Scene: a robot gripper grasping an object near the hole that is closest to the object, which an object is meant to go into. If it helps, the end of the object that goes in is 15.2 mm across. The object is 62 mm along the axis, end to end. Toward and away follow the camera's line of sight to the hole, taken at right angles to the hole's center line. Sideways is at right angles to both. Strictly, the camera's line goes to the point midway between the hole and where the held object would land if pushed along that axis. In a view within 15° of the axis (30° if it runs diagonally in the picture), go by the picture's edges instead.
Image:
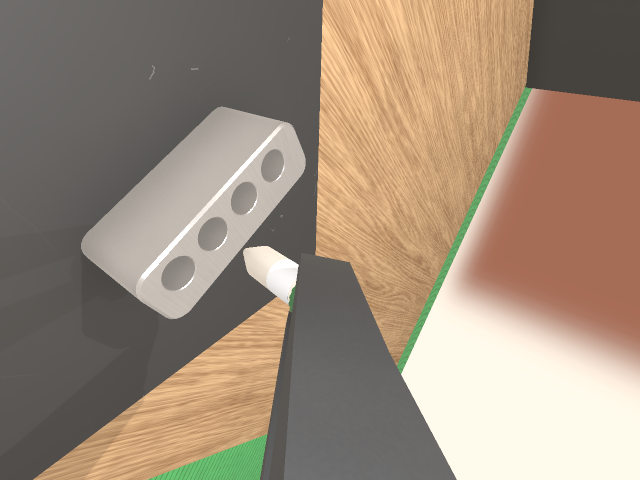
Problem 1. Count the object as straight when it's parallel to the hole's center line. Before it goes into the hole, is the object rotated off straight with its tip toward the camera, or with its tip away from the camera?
It's rotated with its tip away from the camera.

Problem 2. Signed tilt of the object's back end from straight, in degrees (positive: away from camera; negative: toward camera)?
-15°
